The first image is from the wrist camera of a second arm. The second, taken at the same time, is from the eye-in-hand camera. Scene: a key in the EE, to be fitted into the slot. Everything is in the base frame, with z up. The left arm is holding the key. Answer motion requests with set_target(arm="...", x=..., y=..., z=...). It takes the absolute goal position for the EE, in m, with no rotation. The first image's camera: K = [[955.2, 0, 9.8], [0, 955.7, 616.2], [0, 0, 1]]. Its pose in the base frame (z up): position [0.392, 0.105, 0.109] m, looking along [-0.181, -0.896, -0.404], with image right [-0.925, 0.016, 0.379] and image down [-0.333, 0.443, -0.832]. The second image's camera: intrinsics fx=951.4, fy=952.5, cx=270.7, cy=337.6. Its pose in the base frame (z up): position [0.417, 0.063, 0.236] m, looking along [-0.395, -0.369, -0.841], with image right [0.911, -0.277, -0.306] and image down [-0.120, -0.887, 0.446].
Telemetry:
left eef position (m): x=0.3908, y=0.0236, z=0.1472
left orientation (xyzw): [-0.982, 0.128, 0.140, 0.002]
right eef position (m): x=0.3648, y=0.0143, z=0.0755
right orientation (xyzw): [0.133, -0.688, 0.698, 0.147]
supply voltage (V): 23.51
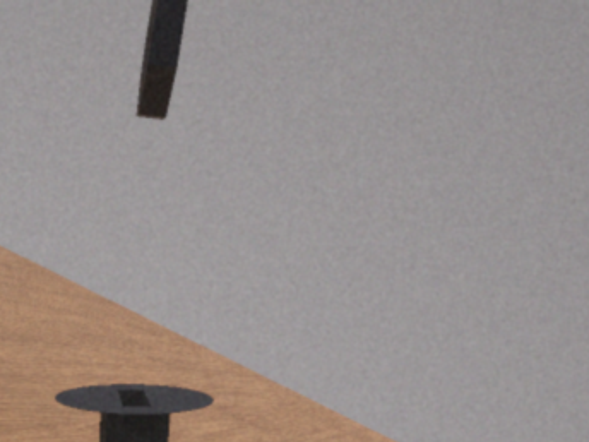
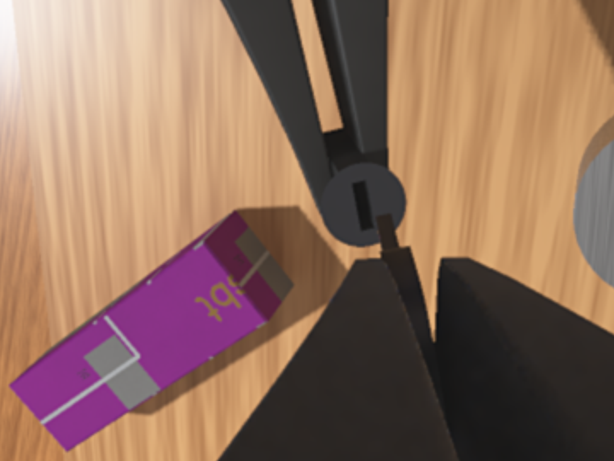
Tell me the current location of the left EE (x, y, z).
x=0.3908, y=0.0236, z=0.1472
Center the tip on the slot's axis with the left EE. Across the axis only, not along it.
set_target(arm="left", x=0.3908, y=0.0213, z=0.1471)
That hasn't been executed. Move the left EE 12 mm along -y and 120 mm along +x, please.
set_target(arm="left", x=0.5108, y=0.0116, z=0.1472)
